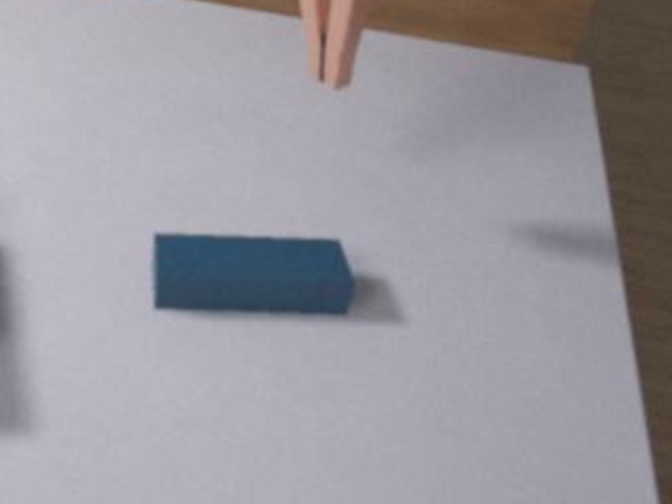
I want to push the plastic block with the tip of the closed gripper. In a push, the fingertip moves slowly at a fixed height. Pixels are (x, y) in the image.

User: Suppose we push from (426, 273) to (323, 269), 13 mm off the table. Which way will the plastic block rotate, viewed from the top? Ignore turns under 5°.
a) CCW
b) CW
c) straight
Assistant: c
